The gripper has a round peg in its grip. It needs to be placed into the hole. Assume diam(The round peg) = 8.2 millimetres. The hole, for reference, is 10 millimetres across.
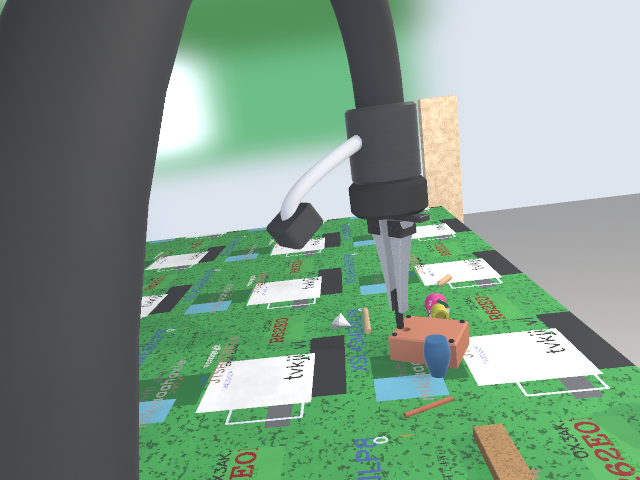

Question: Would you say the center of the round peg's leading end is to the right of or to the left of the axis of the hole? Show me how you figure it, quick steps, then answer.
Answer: Leading end at (400, 328), hole at (405, 329)
Gap along the axis ≈ 0.6 mm
Pushed straight in, it lands at (400, 328)
Its miss has a component of 5.2 px to the left
Scale that way ≈ 0.92 px/mm
Offset = 5.2 / 0.92 = 5.7 mm
=> Left

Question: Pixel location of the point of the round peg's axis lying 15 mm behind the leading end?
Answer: (399, 315)

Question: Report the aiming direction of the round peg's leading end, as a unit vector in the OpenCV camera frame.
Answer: [0.13, 0.96, 0.24]
